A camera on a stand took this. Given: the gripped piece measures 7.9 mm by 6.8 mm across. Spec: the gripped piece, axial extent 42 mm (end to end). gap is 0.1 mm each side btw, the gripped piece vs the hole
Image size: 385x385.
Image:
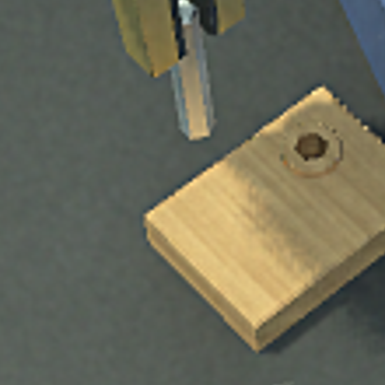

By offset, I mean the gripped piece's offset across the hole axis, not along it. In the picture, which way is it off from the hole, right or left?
left
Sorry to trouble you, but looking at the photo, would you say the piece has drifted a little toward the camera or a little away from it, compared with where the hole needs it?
away
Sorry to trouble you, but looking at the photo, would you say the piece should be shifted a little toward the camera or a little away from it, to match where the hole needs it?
toward
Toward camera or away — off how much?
3.2 mm away from the camera.
